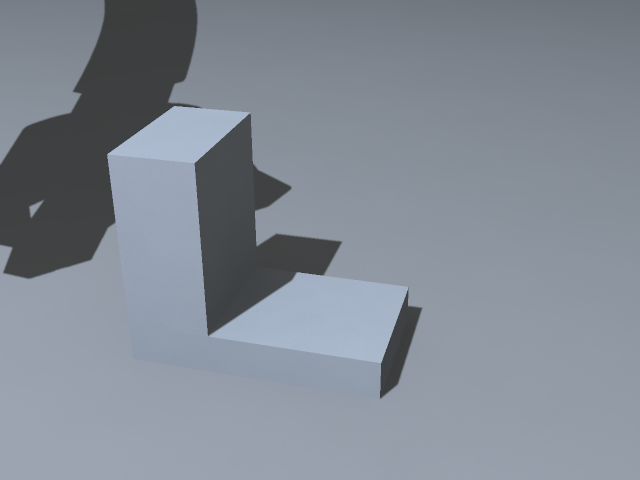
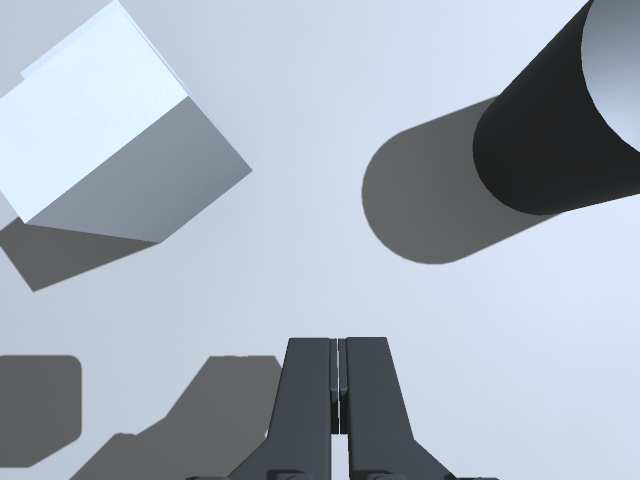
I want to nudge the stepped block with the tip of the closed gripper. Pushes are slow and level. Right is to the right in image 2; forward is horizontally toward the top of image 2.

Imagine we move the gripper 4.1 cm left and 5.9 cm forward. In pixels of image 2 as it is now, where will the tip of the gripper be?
(178, 124)

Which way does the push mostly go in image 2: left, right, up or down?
up

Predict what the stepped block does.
It slides, and turns counterclockwise by about 15° (seen from above).

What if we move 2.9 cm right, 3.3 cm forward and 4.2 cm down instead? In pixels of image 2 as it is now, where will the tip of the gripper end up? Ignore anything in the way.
(421, 236)

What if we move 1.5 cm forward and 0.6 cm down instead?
(337, 298)

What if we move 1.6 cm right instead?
(404, 361)

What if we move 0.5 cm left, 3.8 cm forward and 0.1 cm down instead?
(316, 207)
